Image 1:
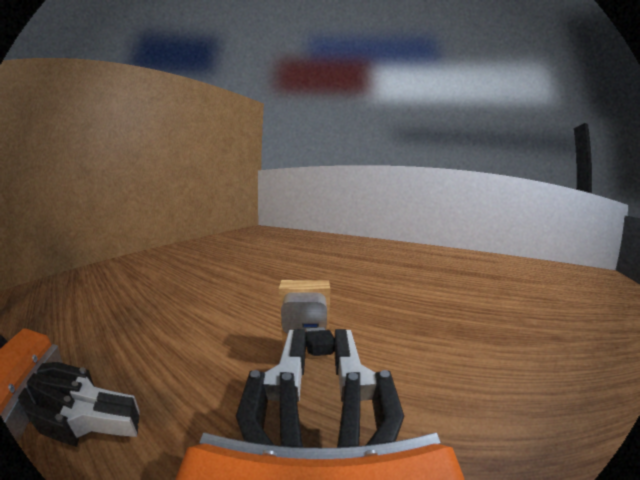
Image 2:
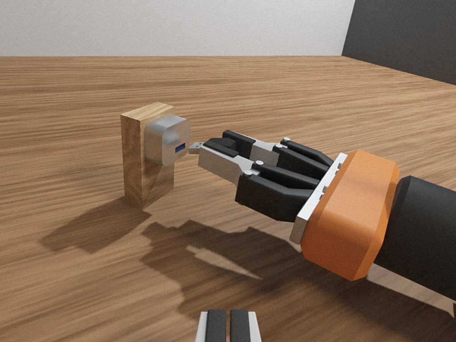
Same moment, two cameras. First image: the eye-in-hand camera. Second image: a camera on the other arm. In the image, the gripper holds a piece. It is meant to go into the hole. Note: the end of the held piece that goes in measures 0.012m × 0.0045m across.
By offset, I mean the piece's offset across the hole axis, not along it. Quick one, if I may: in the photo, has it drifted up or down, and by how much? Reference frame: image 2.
Up, 2.6 mm

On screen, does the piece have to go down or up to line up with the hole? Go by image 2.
Down

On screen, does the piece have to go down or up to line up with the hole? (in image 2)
Down

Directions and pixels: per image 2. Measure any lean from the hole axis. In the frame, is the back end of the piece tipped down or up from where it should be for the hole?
up

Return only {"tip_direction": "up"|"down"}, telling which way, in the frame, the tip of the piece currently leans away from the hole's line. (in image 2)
{"tip_direction": "down"}

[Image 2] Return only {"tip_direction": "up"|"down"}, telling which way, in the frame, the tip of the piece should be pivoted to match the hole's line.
{"tip_direction": "up"}

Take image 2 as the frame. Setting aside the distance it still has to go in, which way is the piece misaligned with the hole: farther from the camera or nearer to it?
Farther

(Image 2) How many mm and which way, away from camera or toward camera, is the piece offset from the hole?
2.5 mm away from the camera.
